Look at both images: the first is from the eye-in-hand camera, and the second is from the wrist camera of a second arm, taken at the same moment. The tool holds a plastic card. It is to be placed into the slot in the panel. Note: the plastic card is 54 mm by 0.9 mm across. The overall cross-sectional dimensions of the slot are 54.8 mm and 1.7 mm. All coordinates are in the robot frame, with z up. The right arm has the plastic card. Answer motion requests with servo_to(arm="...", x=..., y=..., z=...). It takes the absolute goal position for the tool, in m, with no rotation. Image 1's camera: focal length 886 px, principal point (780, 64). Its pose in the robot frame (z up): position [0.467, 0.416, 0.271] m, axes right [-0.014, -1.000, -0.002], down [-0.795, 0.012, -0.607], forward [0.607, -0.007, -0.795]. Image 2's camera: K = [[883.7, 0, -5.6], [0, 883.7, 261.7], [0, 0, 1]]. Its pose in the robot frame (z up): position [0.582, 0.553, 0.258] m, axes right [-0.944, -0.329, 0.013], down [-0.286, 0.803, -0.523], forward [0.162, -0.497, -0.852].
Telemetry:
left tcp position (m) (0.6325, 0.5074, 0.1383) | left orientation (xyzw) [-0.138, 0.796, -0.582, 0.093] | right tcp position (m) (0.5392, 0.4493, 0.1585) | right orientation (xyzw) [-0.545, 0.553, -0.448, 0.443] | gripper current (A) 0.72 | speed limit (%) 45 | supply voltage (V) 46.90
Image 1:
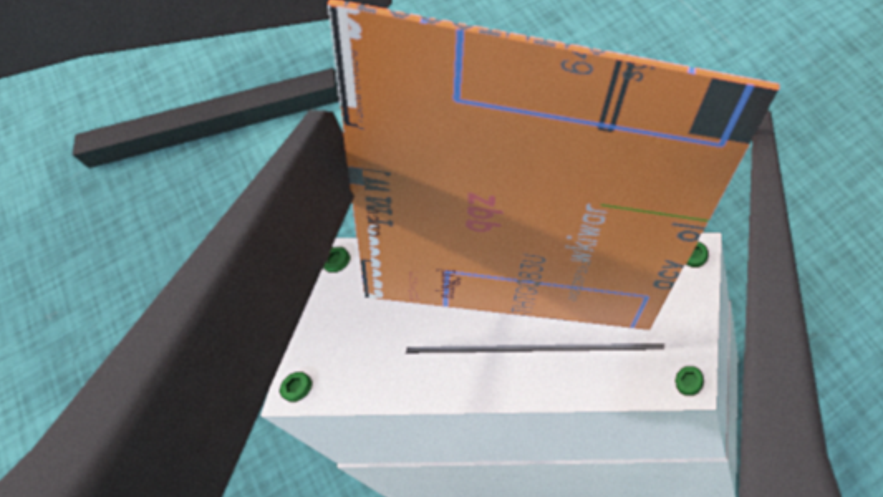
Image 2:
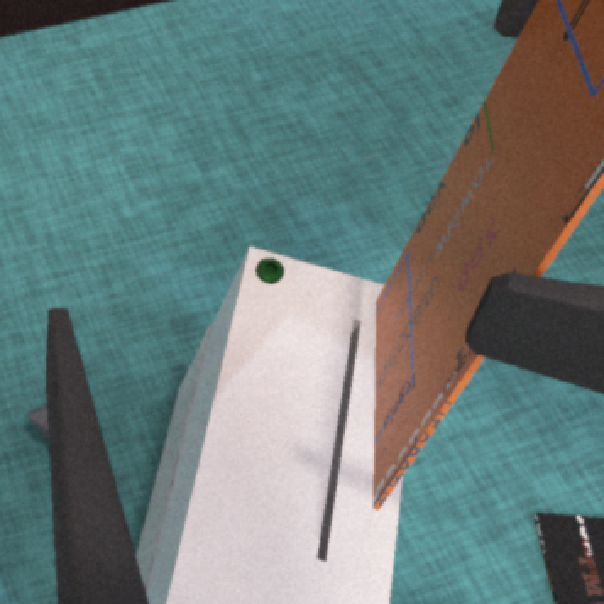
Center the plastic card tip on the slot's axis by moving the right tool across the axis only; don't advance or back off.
servo_to(arm="right", x=0.5392, y=0.4492, z=0.1585)
